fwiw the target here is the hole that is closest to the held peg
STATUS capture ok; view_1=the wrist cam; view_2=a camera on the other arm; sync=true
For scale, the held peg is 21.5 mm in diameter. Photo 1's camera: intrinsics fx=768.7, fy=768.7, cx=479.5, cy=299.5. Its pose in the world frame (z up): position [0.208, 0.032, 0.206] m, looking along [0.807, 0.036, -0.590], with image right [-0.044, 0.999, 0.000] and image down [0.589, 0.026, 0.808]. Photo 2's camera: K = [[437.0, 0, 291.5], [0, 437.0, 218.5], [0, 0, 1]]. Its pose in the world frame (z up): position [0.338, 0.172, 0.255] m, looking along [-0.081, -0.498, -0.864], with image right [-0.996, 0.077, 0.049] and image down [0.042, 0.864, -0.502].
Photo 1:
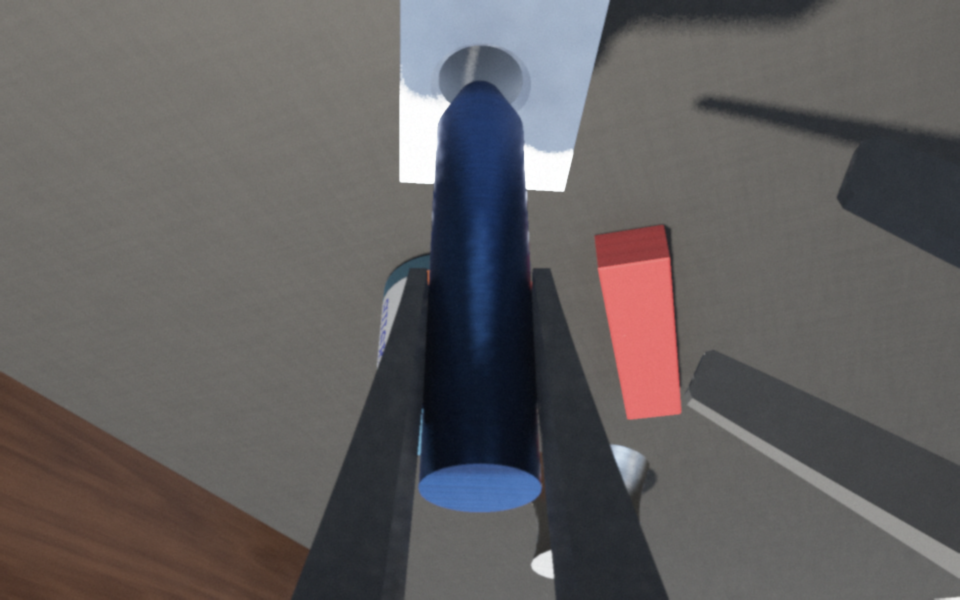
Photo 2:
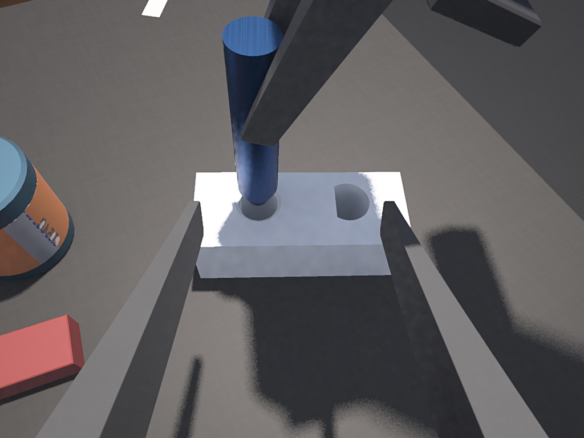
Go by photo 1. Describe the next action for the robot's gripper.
It's lined up and straight, so push it straight in.

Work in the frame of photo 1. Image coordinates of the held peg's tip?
[480, 97]

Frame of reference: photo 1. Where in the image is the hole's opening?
[480, 86]

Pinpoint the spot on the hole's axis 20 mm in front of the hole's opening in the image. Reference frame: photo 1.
[480, 139]

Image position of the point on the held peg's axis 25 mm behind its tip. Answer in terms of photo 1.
[480, 166]

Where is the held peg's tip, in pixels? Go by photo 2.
[258, 197]

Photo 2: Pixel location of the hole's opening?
[258, 202]

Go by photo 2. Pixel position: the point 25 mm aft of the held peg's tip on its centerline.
[257, 171]

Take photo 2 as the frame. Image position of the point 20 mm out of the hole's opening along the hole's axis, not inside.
[257, 181]

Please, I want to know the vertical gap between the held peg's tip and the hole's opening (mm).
4 mm

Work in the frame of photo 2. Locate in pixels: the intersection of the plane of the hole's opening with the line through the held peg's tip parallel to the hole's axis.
[258, 201]

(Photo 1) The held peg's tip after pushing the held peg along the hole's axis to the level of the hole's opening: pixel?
[480, 86]
